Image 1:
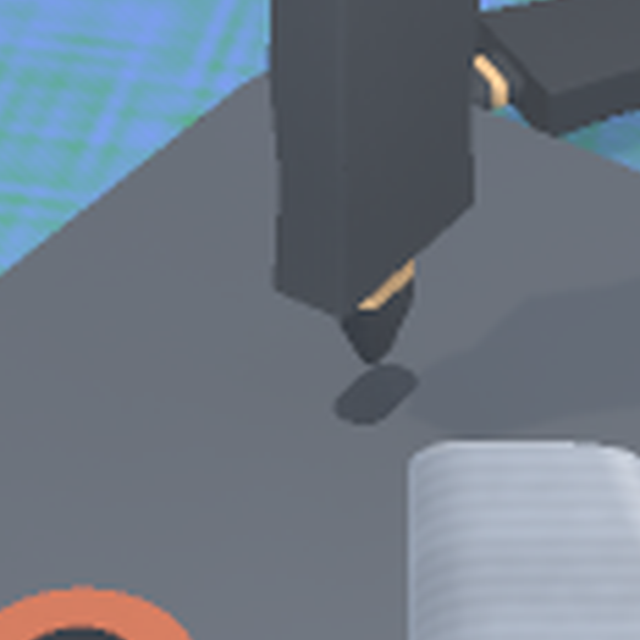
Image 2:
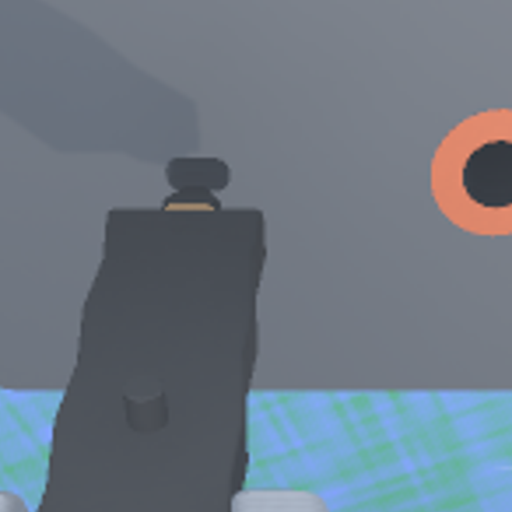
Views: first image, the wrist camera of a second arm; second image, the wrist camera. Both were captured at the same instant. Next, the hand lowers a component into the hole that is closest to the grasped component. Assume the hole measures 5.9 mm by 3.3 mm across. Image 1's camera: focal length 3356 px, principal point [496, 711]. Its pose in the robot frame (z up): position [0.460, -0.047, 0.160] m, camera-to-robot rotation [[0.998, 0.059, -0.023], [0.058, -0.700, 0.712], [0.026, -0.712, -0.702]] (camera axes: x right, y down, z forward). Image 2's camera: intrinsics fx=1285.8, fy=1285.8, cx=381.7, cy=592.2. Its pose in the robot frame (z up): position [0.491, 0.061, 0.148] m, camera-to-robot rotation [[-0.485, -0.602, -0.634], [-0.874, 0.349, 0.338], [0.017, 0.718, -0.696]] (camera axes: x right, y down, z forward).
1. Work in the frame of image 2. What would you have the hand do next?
It's lined up and straight, so slide it straight in.
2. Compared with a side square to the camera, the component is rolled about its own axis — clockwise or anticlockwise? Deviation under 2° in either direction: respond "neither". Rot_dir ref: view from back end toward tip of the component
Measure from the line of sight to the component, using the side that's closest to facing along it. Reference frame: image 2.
Anticlockwise
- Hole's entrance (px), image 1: [375, 394]
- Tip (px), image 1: [375, 353]
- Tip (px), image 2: [195, 190]
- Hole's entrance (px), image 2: [197, 174]
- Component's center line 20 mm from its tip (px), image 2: [174, 316]
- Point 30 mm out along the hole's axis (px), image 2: [165, 369]
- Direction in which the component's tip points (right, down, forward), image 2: [-0.02, -0.72, 0.70]
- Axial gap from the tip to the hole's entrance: 3 mm
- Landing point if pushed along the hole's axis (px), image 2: [197, 174]
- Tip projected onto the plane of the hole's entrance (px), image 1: [375, 394]
